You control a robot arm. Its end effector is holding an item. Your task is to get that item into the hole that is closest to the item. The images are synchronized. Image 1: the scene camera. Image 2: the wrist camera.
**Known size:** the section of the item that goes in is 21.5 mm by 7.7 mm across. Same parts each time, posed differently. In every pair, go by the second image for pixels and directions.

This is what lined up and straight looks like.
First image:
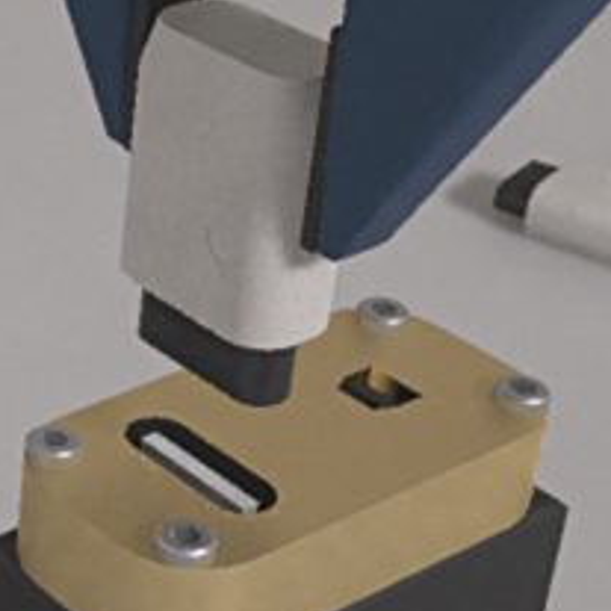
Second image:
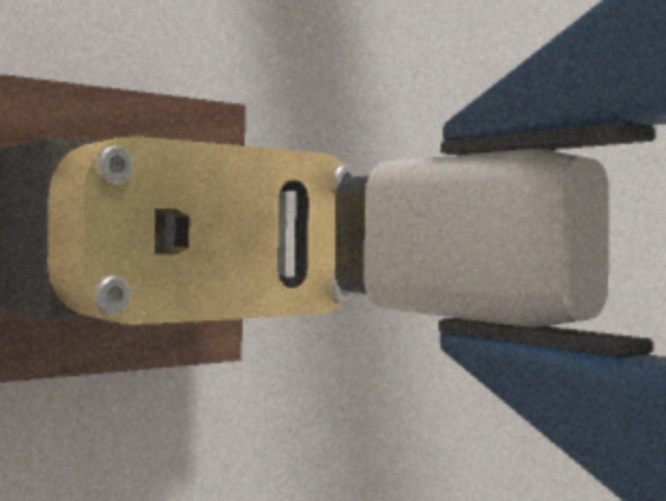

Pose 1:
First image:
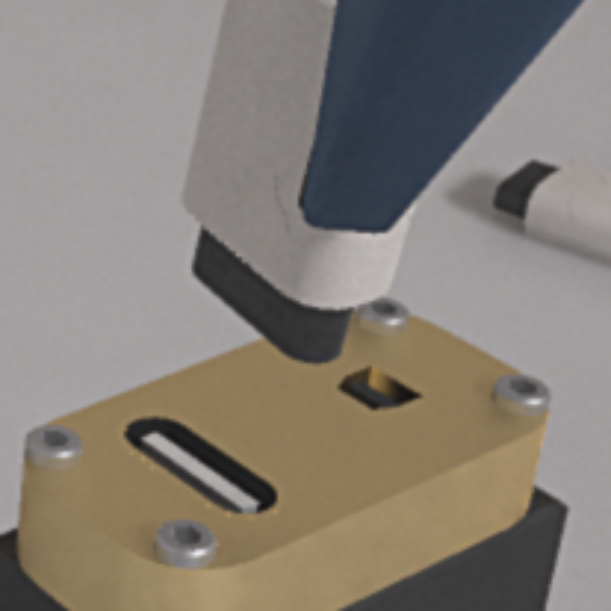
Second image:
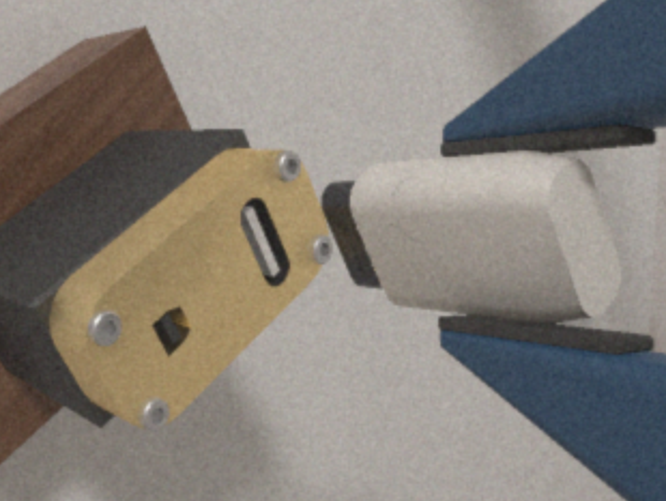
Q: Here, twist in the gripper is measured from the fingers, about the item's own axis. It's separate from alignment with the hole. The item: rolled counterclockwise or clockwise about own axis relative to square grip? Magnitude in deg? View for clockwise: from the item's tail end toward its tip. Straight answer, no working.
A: 32° counterclockwise
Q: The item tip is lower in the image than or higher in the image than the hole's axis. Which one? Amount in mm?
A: 4 mm higher
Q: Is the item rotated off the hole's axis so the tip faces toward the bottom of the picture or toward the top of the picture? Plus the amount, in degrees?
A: 5° down
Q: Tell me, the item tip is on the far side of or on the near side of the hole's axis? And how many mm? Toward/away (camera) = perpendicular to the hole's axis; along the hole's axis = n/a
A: 5 mm to the near side
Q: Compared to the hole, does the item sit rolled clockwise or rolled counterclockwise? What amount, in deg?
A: 4° clockwise
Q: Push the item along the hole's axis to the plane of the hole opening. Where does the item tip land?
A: (253, 222)

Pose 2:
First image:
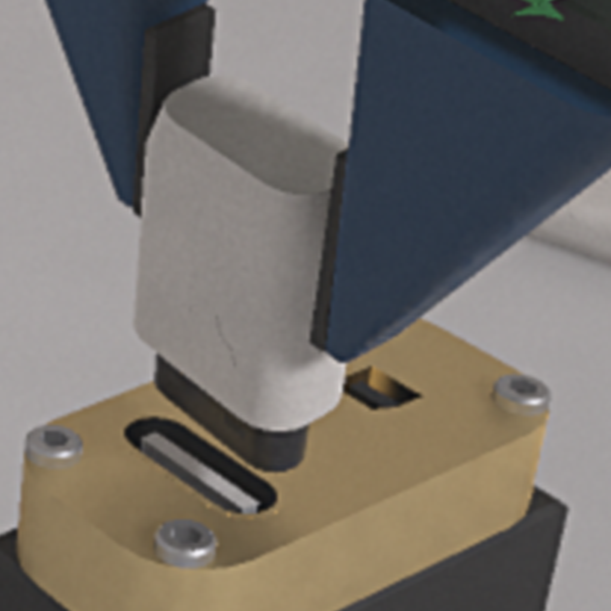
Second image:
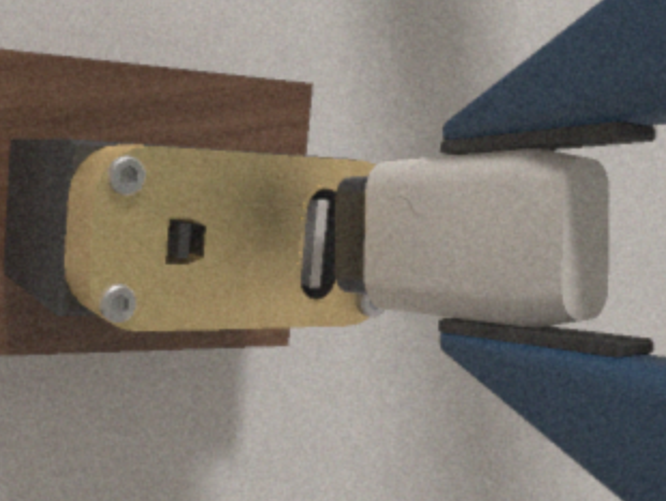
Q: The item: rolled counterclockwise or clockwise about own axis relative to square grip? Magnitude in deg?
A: 0°
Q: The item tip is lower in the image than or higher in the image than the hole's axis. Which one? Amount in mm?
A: 3 mm higher
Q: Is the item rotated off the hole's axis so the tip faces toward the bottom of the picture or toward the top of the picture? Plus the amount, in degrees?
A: 8° down
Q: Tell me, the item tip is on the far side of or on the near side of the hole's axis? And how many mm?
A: 1 mm to the near side
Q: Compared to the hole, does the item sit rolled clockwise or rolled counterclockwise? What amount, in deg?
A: 0°
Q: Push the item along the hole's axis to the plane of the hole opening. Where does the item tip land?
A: (320, 229)

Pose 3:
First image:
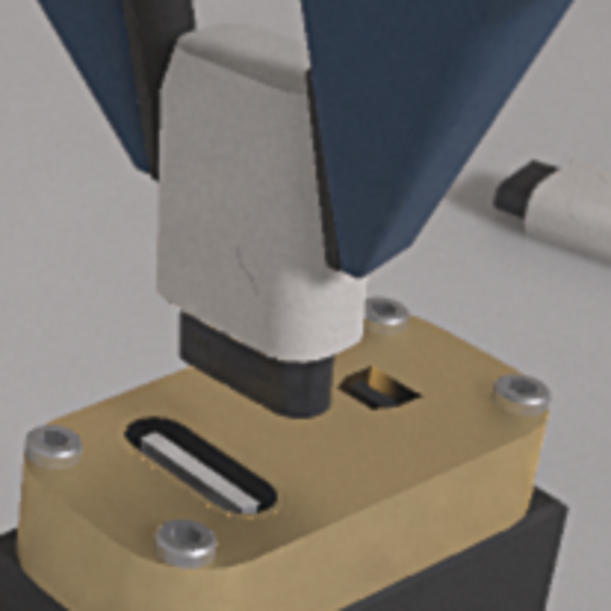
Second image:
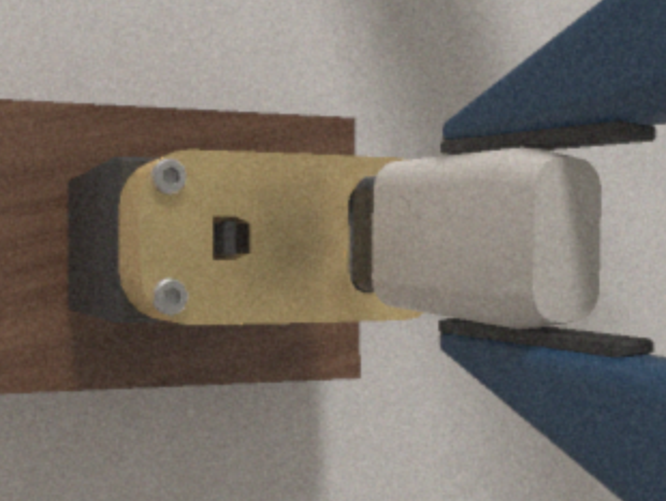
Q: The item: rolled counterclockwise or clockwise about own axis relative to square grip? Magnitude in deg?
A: 0°
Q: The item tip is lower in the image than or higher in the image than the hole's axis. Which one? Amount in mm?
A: 1 mm higher
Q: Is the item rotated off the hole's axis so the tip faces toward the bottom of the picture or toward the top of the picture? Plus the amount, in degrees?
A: 4° up
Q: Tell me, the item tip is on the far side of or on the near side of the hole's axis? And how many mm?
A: 6 mm to the near side
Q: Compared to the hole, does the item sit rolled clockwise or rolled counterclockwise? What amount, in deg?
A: 0°
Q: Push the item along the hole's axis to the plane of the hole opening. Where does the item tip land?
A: (338, 235)

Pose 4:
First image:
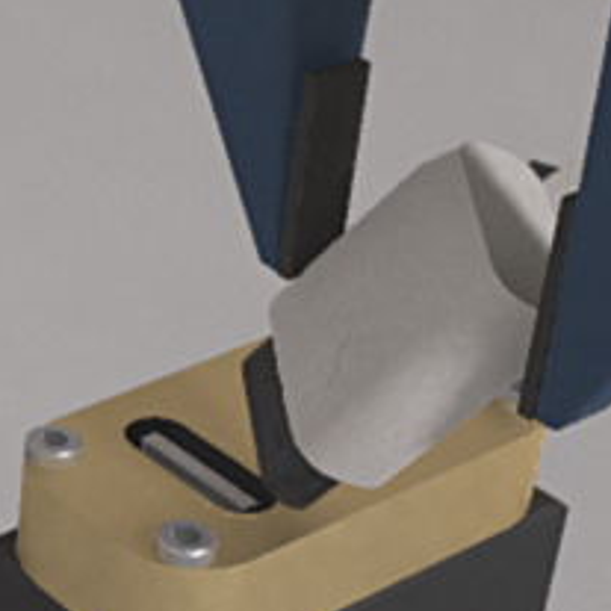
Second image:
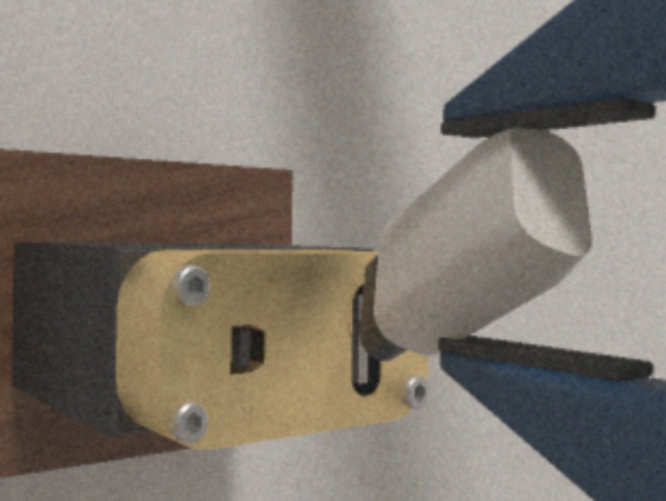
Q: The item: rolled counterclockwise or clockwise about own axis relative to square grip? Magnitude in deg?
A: 25° clockwise
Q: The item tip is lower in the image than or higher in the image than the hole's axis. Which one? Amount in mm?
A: 6 mm higher
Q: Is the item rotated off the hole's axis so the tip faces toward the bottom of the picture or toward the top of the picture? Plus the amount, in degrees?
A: 28° down
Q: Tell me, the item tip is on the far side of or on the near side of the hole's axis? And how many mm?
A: 6 mm to the near side
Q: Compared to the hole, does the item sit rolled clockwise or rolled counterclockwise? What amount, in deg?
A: 28° clockwise
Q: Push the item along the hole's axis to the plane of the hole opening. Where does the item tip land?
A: (350, 305)

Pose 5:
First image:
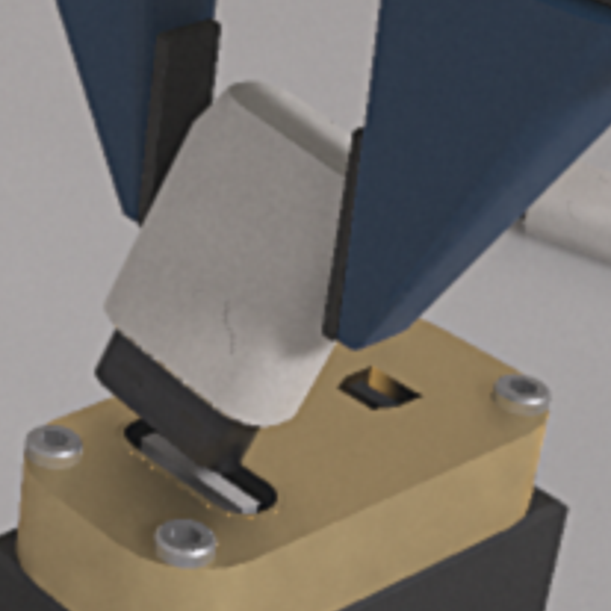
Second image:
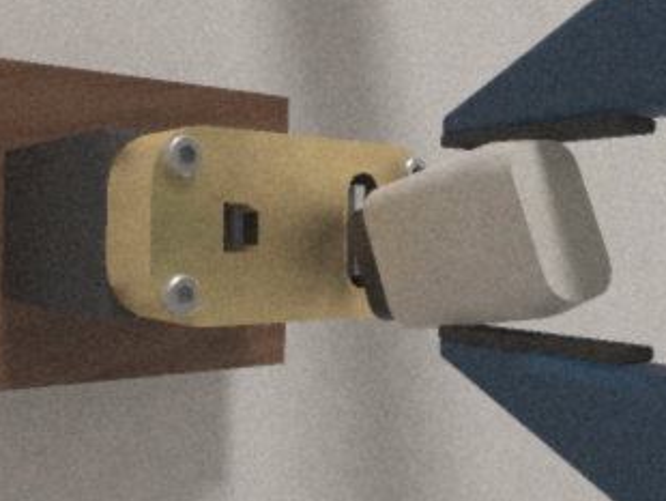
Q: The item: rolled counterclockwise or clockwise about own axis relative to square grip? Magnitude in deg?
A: 11° counterclockwise
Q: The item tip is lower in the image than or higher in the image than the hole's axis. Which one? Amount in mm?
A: 6 mm lower
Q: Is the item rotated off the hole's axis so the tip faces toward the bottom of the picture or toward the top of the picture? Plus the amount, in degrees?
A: 11° down
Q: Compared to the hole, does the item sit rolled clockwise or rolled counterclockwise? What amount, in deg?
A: 9° counterclockwise
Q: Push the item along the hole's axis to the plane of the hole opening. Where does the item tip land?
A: (362, 263)
